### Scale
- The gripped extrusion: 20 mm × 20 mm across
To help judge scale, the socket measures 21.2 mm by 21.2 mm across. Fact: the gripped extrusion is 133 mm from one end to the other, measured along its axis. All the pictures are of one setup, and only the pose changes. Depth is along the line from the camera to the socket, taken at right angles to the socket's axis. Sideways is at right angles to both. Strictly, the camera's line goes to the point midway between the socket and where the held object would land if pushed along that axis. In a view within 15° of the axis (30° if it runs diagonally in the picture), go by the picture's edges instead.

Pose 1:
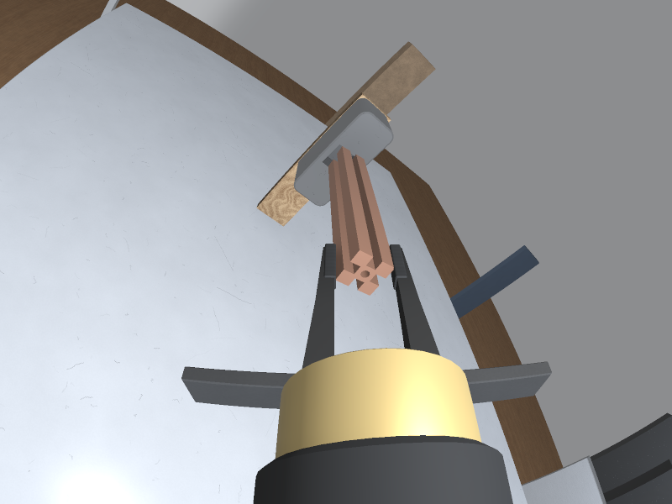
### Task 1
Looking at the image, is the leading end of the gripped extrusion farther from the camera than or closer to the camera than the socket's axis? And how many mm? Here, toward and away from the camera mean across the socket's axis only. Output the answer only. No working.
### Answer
5.4 mm closer

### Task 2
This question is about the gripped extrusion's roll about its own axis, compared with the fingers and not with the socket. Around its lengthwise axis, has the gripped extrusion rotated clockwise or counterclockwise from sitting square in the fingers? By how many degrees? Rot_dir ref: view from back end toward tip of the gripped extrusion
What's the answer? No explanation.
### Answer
31.6° clockwise

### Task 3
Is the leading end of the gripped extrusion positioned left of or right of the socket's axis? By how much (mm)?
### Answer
4.3 mm right

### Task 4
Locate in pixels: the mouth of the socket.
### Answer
(340, 161)

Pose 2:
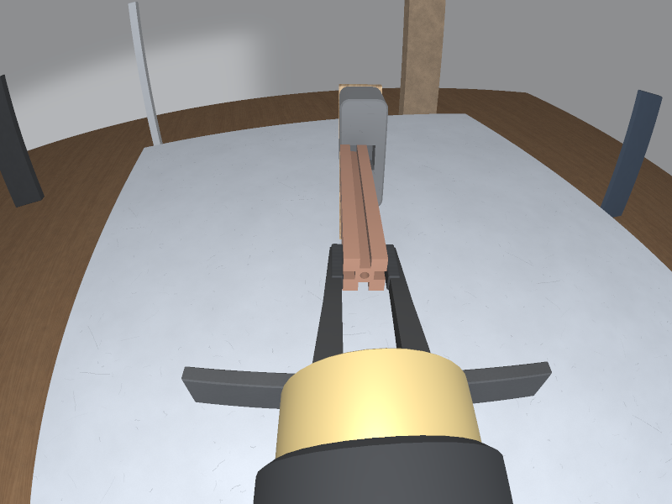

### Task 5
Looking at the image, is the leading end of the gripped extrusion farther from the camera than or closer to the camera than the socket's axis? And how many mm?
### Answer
2.0 mm closer

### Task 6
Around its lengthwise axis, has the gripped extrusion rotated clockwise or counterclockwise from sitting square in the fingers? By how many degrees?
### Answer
0.0°

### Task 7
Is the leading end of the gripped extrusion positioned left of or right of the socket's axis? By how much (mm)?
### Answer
6.1 mm left

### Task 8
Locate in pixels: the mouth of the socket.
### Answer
(361, 157)

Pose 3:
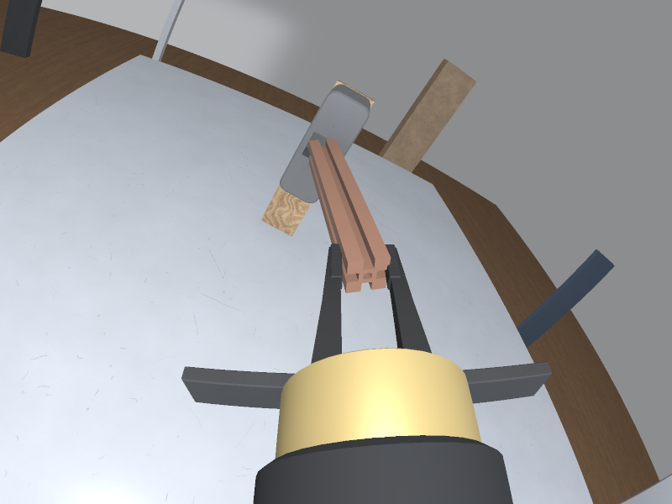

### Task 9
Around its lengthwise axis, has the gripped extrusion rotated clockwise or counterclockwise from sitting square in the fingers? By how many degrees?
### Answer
0.6° clockwise

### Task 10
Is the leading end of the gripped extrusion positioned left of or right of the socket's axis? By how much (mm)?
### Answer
2.0 mm right

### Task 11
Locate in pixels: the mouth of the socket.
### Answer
(320, 149)

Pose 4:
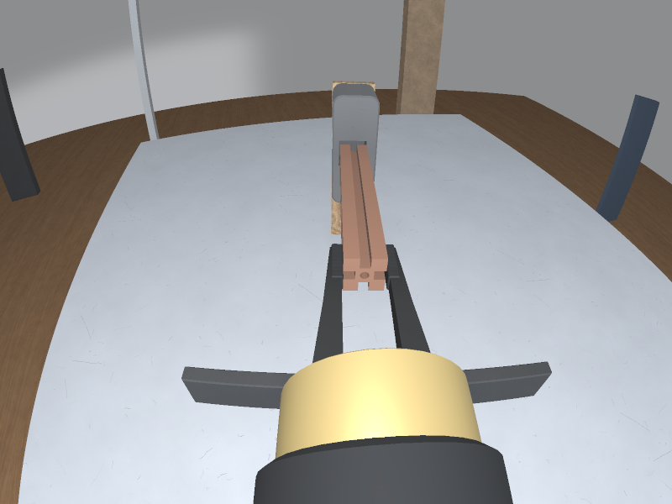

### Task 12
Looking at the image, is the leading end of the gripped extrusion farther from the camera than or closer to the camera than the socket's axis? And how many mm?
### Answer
0.0 mm

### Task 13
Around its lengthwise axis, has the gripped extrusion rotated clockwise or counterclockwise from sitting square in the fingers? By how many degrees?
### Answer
0.0°

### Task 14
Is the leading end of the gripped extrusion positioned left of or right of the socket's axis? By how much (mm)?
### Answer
0.0 mm

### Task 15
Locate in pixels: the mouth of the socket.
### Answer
(352, 153)

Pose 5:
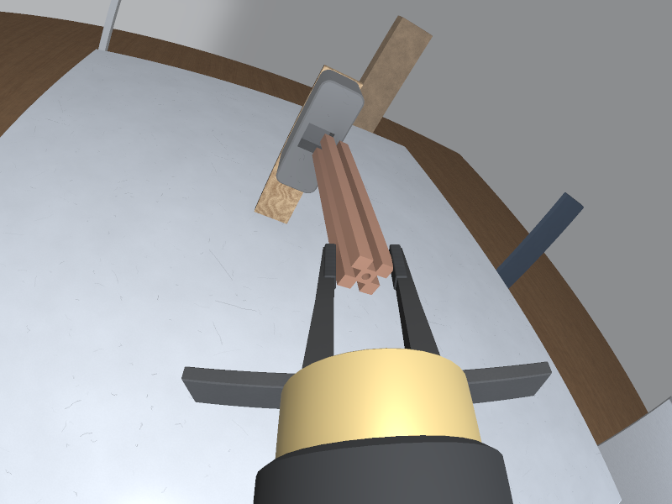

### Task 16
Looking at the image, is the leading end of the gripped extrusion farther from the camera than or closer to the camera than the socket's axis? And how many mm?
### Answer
6.6 mm farther

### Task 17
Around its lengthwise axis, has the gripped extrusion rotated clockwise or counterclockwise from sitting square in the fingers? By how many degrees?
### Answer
29.5° clockwise

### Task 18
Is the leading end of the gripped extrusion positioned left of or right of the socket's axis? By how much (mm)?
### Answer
10.5 mm right

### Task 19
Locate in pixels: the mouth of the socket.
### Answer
(315, 140)

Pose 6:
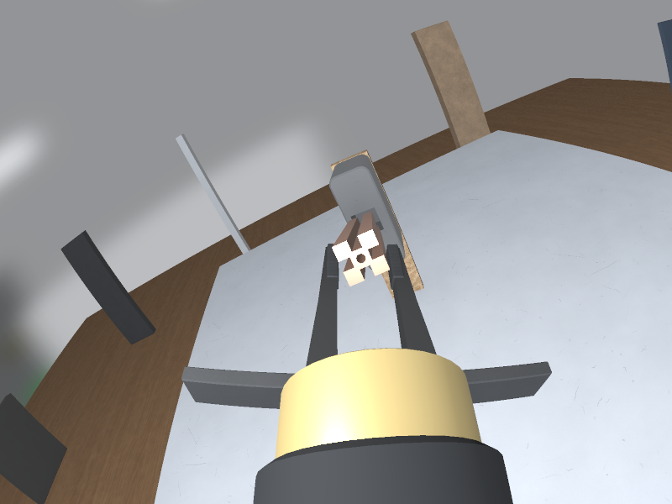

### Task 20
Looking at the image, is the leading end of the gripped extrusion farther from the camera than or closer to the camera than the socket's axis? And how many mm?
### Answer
0.9 mm farther

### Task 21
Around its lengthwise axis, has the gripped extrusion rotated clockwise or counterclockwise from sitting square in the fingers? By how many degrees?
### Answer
25.2° counterclockwise

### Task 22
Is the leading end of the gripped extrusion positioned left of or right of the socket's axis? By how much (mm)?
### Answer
1.7 mm left

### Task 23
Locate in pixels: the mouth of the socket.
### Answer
(367, 222)

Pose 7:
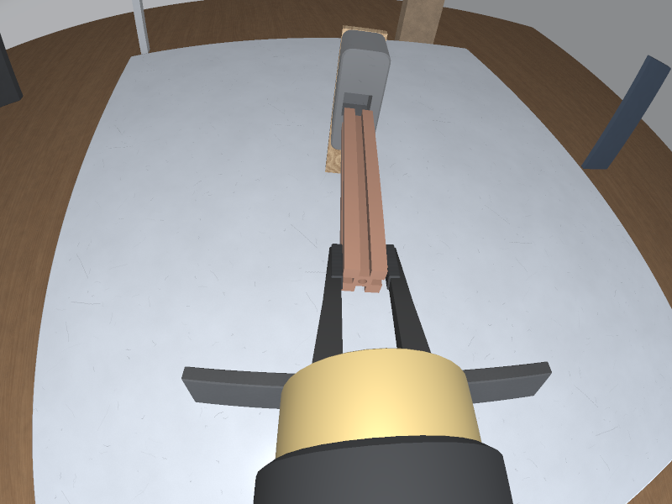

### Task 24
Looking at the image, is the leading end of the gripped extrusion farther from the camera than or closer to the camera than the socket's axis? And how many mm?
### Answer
0.0 mm

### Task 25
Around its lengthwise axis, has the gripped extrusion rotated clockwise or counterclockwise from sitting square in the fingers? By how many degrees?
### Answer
5.2° clockwise

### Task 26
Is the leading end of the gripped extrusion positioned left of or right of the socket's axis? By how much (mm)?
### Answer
0.5 mm left

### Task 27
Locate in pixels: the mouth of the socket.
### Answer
(356, 105)

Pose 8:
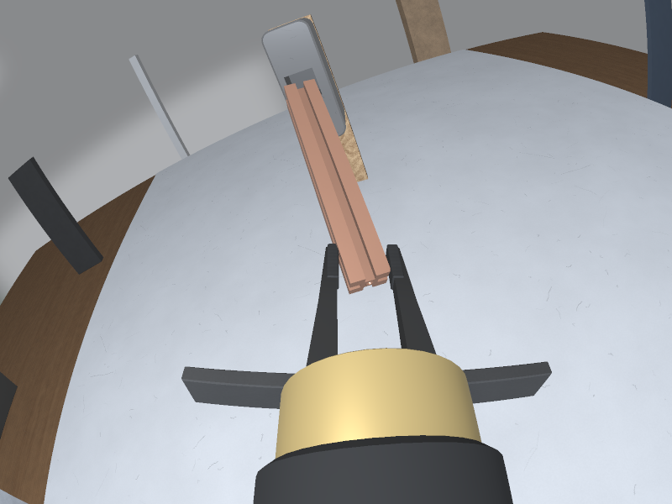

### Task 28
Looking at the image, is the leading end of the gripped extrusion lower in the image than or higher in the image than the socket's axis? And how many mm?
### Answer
0.1 mm lower

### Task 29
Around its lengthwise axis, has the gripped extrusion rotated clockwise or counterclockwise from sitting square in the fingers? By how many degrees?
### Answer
1.2° counterclockwise

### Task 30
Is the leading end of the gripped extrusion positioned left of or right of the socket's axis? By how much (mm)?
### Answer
0.0 mm

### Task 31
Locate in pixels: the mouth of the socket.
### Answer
(303, 85)
